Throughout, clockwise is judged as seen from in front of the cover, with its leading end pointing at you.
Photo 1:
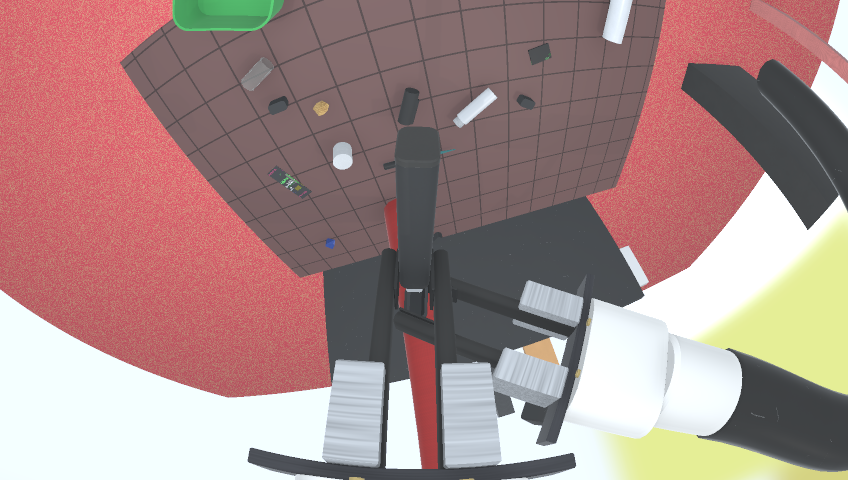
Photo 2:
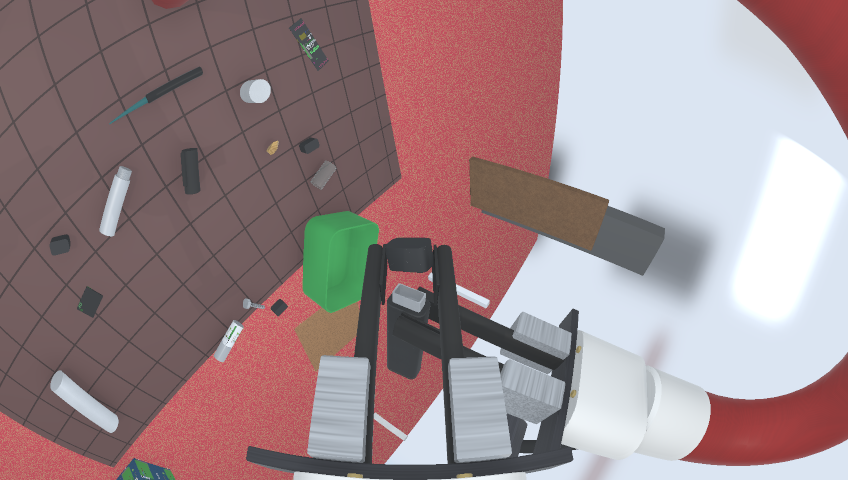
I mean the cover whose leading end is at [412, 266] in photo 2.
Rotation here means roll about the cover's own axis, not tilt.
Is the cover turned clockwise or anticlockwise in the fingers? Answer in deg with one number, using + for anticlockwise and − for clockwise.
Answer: 27
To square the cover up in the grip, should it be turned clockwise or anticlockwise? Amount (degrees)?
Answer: clockwise, 27 degrees
